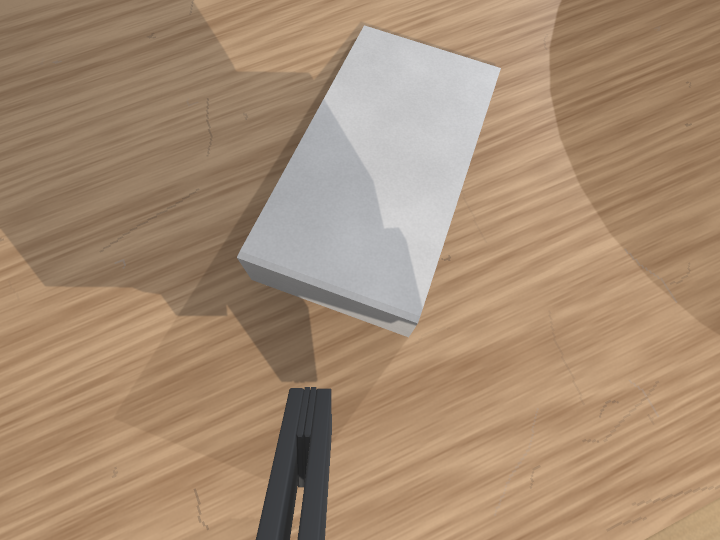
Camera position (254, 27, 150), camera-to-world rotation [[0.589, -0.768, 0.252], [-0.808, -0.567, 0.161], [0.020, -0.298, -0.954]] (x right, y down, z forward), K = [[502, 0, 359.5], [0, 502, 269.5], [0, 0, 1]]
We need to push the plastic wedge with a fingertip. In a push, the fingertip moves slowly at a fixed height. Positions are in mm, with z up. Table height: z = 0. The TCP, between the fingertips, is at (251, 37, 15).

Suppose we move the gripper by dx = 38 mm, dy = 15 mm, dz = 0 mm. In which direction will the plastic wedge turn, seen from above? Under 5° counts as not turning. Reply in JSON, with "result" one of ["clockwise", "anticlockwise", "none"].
{"result": "none"}

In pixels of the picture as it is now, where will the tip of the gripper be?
(353, 263)

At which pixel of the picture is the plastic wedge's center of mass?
(372, 191)

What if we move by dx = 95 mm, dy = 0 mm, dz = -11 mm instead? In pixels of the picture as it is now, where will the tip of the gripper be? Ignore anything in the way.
(491, 168)

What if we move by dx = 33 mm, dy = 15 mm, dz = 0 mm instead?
(342, 277)
